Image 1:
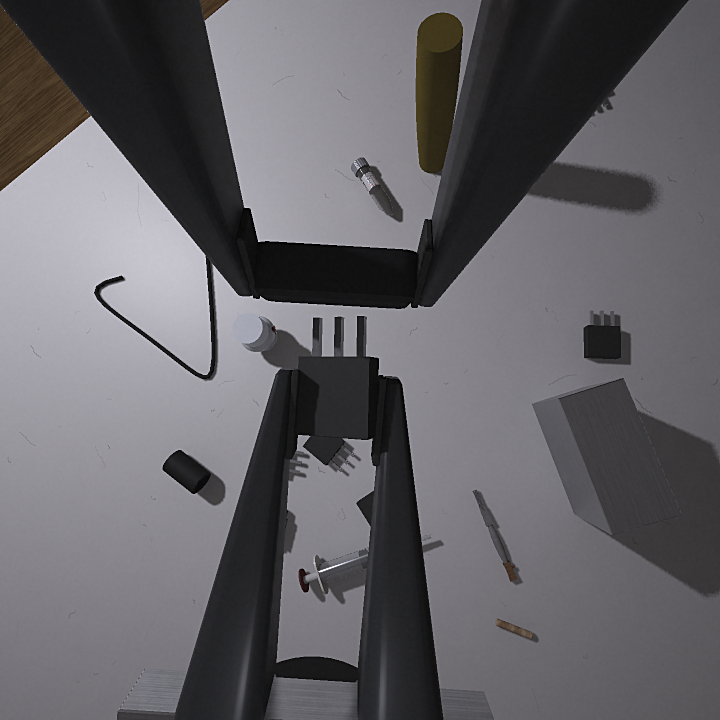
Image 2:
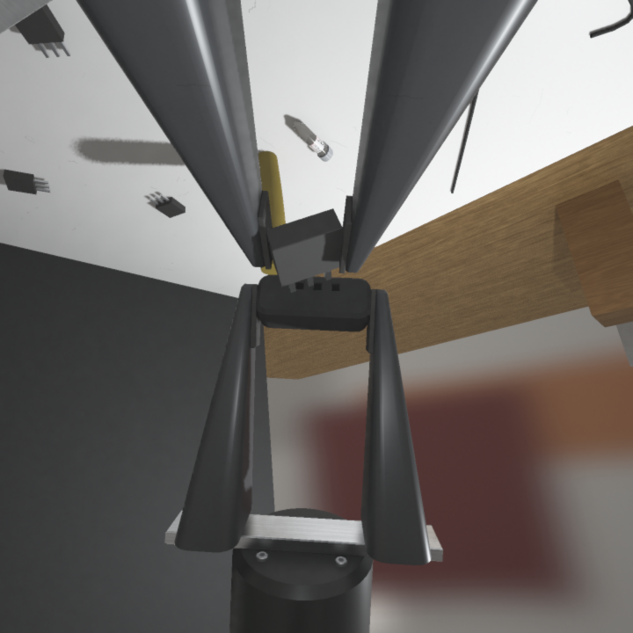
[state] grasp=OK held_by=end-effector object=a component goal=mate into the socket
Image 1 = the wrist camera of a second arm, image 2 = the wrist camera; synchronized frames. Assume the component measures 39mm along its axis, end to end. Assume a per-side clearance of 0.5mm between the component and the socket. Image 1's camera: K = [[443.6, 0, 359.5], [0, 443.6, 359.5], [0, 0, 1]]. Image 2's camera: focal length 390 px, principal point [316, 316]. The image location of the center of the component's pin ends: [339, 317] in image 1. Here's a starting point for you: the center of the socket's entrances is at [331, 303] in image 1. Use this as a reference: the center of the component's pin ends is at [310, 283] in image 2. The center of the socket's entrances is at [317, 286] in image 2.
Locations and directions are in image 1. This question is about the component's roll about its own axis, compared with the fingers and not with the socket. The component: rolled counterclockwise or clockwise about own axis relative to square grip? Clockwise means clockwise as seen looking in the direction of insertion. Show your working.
Across its tip, its midline runs from [314, 318] to [365, 316]
Square in the fingers, that would run from [311, 316] to [367, 317]
So it's rolled about 23° counterclockwise
Final answer: Counterclockwise
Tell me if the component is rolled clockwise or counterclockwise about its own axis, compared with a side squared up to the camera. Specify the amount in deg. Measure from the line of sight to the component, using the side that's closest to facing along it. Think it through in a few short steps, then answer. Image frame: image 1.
Across its tip, its midline runs from [314, 318] to [365, 316]
Square to the camera, that would run from [311, 316] to [367, 317]
So it's rolled about 25° counterclockwise
Final answer: 25° counterclockwise
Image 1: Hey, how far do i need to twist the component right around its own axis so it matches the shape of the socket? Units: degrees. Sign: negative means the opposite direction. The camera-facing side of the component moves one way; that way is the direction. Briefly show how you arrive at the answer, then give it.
Across its tip, its midline runs from [314, 318] to [365, 316]
Matched to the socket, that would run from [311, 316] to [367, 317]
So it's rolled about 23° left
Final answer: 23
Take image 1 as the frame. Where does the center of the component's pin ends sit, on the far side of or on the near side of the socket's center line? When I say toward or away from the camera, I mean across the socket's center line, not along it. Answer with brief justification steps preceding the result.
Image 1: tip at [339, 317], socket at [331, 303]
Image 2: tip at [310, 283], socket at [317, 286]
Let g be the gap along the axis, d the offset away from image 1's camera, and s the offset to the right in image 1
s ≈ 2.9 mm
In image 1 it looks 4.3 mm out along the axis: 0.99 g + 0.12 d = 4.3
In image 2 it looks 1.2 mm out along the axis: 0.51 g + 0.86 d + 0.09 s = 1.2
Solving: g = 4.5 mm, d = -1.6 mm
Final answer: Near side
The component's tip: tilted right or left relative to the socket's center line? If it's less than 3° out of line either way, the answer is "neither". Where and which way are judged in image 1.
neither
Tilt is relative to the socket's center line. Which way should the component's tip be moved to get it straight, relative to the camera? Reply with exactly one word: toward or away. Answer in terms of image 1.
toward
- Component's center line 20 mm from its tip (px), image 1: [338, 377]
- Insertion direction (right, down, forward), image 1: [0.06, -1.00, -0.01]
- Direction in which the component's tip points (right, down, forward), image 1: [0.02, -1.00, 0.04]
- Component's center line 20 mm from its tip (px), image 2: [307, 258]
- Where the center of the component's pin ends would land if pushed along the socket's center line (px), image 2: [310, 288]
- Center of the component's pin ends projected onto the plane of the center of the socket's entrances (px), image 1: [340, 303]
